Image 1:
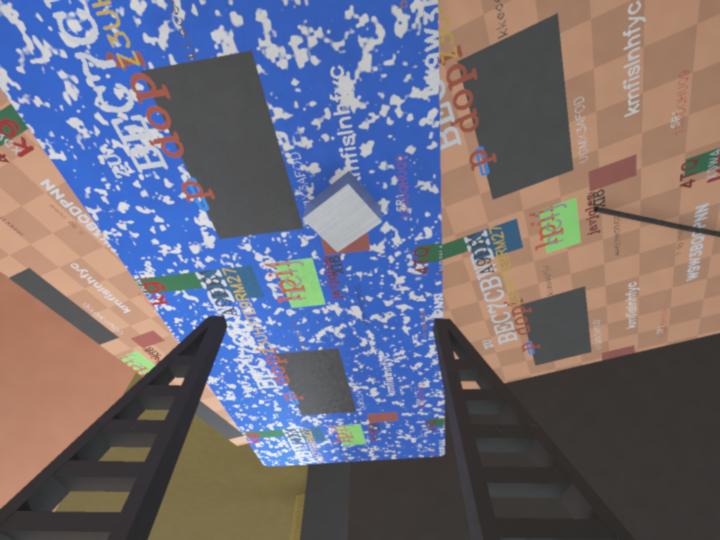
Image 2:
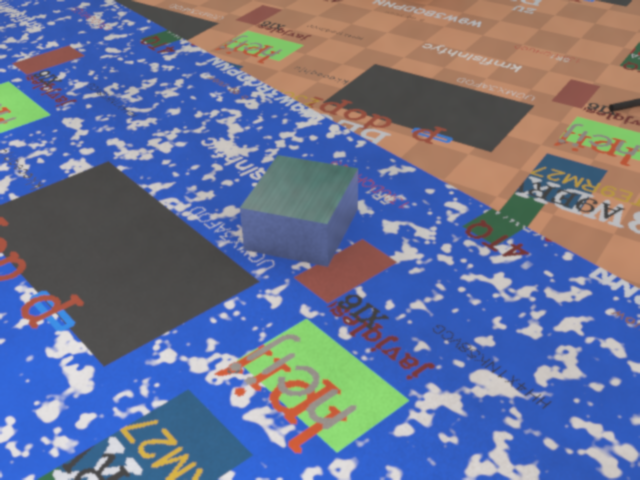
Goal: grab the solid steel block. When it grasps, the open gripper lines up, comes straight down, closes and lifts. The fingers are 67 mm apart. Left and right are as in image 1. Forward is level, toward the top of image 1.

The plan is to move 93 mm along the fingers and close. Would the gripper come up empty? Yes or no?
Yes
